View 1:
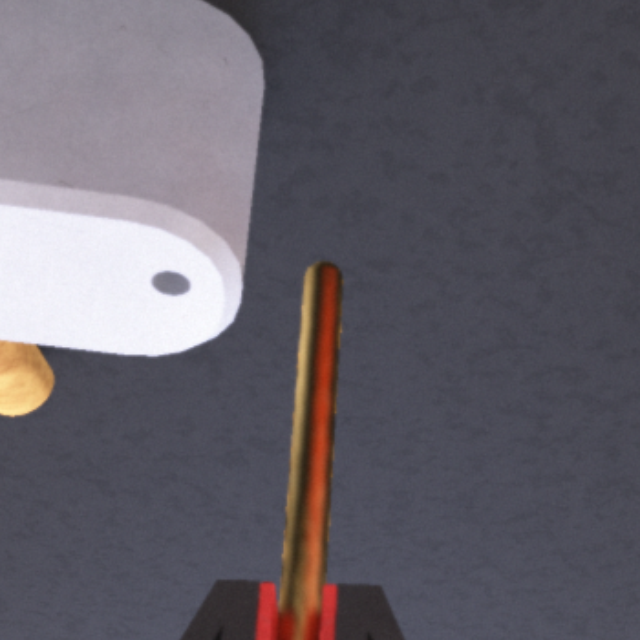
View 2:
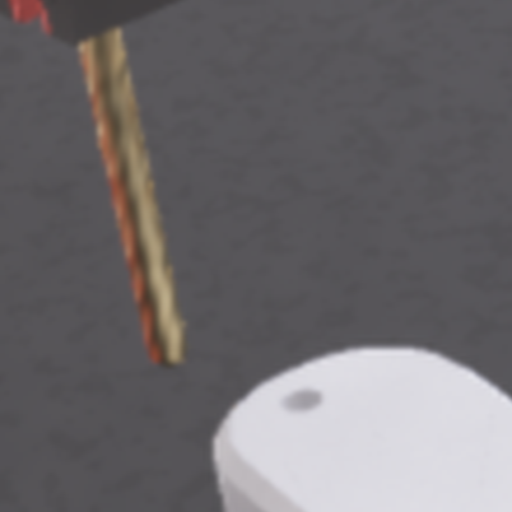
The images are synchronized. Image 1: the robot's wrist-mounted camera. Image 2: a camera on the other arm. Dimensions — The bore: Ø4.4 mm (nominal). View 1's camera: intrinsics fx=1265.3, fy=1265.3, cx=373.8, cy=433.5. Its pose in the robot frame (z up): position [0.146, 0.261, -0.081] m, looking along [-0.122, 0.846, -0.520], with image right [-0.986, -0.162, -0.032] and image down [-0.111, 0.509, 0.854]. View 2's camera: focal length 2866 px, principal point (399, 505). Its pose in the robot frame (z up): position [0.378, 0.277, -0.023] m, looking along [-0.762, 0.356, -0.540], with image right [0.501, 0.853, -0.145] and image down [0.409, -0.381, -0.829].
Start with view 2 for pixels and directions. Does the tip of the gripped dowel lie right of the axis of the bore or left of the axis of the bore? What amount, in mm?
left, 12.2 mm

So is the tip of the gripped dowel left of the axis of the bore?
yes

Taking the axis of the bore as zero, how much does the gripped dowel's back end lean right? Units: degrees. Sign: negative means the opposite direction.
0

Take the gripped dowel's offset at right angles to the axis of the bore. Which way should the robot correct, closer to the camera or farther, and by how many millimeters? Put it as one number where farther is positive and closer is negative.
-12.4 mm

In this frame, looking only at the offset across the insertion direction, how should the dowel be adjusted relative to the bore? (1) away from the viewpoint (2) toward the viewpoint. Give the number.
2
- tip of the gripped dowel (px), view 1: (324, 265)
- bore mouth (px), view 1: (171, 283)
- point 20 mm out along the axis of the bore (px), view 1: (148, 440)
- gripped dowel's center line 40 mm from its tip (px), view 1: (301, 615)
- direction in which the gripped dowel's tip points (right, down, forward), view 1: [0.03, -0.85, 0.52]
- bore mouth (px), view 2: (302, 400)
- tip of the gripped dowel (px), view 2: (170, 363)
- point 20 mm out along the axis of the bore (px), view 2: (268, 222)
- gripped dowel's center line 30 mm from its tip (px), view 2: (112, 97)
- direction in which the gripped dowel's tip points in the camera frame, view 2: [0.14, 0.83, 0.54]
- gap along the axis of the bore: 0.1 mm
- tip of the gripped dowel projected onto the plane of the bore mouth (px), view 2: (171, 364)
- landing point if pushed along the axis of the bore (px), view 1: (324, 264)

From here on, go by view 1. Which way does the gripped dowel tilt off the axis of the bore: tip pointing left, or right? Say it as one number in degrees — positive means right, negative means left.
0
